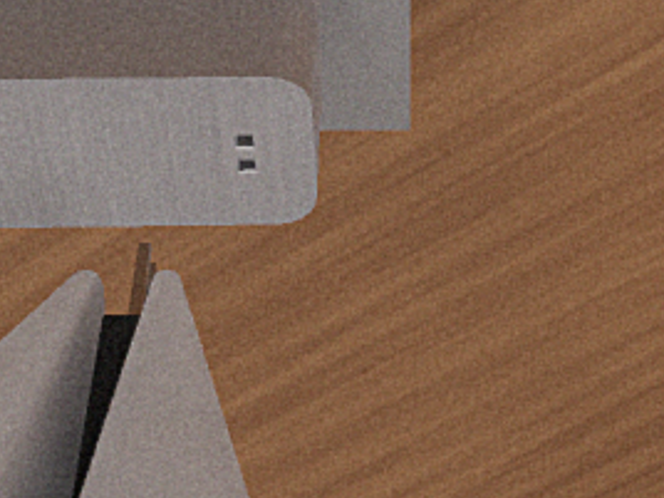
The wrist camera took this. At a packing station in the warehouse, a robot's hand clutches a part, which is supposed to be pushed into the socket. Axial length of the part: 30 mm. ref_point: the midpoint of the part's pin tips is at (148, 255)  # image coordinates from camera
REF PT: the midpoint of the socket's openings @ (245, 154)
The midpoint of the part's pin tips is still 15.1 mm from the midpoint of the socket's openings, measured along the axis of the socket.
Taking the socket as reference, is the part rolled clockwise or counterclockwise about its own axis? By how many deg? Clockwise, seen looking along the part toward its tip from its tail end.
Counterclockwise, 1 degree
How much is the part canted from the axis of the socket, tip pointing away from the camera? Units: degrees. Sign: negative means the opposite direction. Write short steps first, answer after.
Tip at (148, 255)
10 mm back along its center line: (133, 356)
If it were straight, that would be at (135, 349)
The difference has a component of 8.6 px away from the camera
At about 6.98 px/mm, that's 8.6 / 6.98 = 1.2 mm
Its tail end leans asin(1.2 / 10) = 7° that way, so its tip points towards the camera
Answer: -7
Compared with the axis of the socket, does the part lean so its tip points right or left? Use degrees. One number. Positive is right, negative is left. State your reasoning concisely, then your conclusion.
Tip at (148, 255)
10 mm back along its center line: (133, 356)
If it were straight, that would be at (135, 349)
The difference has a component of 1.8 px left
At about 11.81 px/mm, that's 1.8 / 11.81 = 0.2 mm
Its tail end leans asin(0.2 / 10) = 1° that way, so its tip points right
Answer: 1
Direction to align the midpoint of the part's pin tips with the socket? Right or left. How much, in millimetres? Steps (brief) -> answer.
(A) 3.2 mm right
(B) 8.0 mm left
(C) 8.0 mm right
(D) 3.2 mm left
Tip at (148, 255), socket at (245, 154)
Gap along the axis ≈ 15.1 mm
Pushed straight in, it lands at (165, 132)
Its miss has a component of 82.3 px left
Scale that way ≈ 10.32 px/mm
Offset = 82.3 / 10.32 = 8.0 mm
Answer: C
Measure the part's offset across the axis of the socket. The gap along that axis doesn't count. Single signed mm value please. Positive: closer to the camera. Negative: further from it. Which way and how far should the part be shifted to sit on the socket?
-2.2
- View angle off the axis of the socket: 48 degrees
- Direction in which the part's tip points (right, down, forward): [0.00, -0.72, 0.69]
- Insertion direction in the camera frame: [-0.04, -0.64, 0.77]
